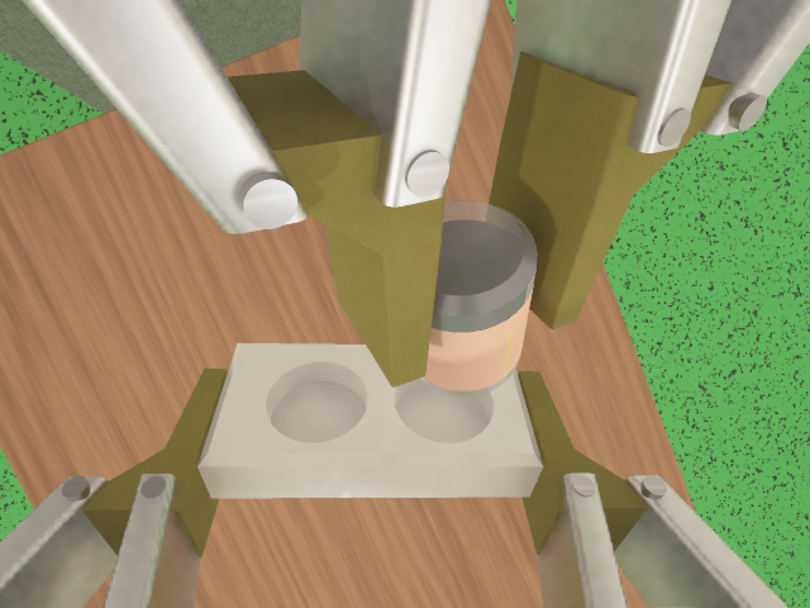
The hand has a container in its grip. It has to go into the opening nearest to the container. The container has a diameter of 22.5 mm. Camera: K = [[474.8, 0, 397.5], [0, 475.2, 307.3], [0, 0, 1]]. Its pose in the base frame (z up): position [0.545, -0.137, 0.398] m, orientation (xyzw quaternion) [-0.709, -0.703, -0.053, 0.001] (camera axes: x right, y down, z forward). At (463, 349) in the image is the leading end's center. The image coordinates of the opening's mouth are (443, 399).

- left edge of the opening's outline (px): (395, 390)
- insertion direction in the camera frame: [-0.04, 0.76, 0.65]
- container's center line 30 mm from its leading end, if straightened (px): (487, 220)
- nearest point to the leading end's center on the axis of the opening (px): (455, 328)
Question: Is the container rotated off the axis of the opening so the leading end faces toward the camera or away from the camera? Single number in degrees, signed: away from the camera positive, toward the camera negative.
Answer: 17
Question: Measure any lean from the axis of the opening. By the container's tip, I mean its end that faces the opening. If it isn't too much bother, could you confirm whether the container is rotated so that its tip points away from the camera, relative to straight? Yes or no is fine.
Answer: Yes
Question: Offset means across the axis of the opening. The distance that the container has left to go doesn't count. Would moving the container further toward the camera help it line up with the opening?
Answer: No
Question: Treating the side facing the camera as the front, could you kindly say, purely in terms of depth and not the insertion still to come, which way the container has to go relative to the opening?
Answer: Toward the back
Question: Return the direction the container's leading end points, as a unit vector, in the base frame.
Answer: [0.61, 0.18, -0.77]
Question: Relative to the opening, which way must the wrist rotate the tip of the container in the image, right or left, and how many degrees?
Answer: Left, 6 degrees
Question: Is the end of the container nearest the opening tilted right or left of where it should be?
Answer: right
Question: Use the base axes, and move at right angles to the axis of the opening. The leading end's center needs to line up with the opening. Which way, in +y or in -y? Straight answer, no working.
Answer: -y
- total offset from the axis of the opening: 0.61 cm
